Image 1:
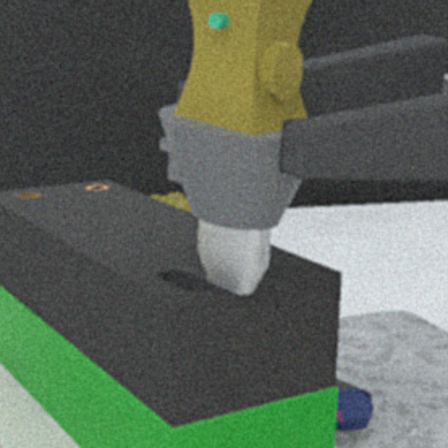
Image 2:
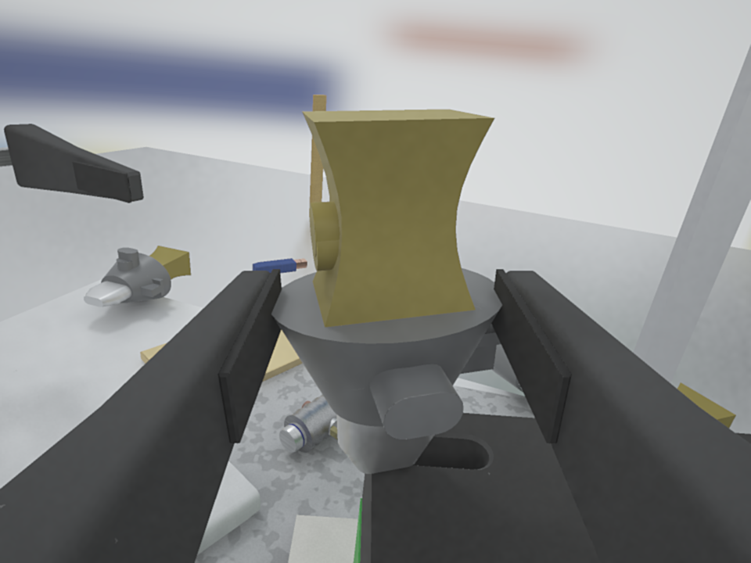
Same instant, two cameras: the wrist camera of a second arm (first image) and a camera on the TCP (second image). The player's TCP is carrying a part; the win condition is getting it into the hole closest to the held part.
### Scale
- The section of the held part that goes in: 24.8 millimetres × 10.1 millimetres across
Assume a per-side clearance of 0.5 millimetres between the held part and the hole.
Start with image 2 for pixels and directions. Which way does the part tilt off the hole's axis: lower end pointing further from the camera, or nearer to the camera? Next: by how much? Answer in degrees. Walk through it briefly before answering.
If it were straight, the part would be seen about 45° from end-on
It's seen about 44° from end-on
Its upper end leans 45 - 44 = 1° nearer to the camera, so its lower end points further from the camera
=> 1° further
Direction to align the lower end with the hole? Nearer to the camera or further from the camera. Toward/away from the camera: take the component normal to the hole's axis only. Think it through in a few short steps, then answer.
Image 2: lower end at (386, 460), hole at (442, 449)
Image 1: lower end at (230, 285), hole at (185, 278)
Let g be the gap along the axis, d the offset away from image 2's camera, and s the offset to the right in image 2
s ≈ -14.0 mm
In image 2 it looks -6.4 mm out along the axis: 0.74 g + 0.68 d + 0.05 s = -6.4
In image 1 it looks -2.3 mm out along the axis: 0.96 g - 0.08 d + 0.28 s = -2.3
Solving: g = 0.9 mm, d = -9.4 mm
=> further
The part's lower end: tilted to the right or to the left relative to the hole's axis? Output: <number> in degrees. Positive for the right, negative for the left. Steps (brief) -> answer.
Lower end at (386, 460)
50 mm back along its center line: (389, 285)
If it were straight, that would be at (410, 286)
The difference has a component of 20.9 px to the left
At about 4.66 px/mm, that's 20.9 / 4.66 = 4.5 mm
Its upper end leans asin(4.5 / 50) = 5° that way, so its lower end points to the right
=> 5
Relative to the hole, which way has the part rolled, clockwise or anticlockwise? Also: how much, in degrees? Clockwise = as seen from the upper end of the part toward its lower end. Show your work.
Across its lower end, its midline runs from (356, 466) to (415, 455)
Matched to the hole, that would run from (356, 460) to (417, 460)
So it's rolled about 13° anticlockwise
=> 13° anticlockwise
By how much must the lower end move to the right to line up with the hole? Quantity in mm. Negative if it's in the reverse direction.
14.0
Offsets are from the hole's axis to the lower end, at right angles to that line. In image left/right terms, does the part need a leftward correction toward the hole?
No
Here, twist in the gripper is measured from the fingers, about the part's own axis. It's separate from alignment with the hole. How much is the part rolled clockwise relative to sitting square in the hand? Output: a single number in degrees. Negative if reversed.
-13
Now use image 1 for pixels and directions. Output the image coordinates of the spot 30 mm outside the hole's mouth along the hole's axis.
(184, 179)
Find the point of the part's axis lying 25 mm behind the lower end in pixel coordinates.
(235, 202)
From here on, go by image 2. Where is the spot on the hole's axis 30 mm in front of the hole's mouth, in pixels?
(461, 356)
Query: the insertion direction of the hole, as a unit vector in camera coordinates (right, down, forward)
[-0.09, 0.91, 0.41]
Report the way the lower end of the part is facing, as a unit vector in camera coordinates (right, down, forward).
[0.00, 0.91, 0.41]
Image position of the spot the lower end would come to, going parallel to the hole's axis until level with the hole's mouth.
(386, 463)
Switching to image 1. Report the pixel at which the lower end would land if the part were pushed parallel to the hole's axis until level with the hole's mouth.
(230, 288)
